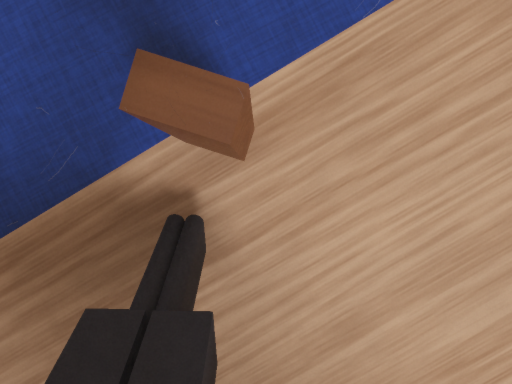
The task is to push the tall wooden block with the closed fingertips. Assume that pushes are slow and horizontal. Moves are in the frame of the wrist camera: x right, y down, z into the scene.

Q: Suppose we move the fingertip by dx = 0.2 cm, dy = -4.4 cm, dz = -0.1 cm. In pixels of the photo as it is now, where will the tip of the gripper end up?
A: [192, 135]

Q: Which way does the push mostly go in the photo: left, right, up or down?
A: up

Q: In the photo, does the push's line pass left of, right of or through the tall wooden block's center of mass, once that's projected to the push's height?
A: Left of it

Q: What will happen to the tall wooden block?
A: It slides, and turns clockwise by about 40° (seen from above).

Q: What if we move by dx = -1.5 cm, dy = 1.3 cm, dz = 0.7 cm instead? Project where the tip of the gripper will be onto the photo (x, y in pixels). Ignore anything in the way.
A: [157, 258]

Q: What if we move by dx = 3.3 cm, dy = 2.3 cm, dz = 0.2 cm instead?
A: [259, 284]

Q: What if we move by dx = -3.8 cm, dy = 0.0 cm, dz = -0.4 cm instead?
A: [99, 235]

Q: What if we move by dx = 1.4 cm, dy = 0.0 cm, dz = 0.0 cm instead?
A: [219, 233]
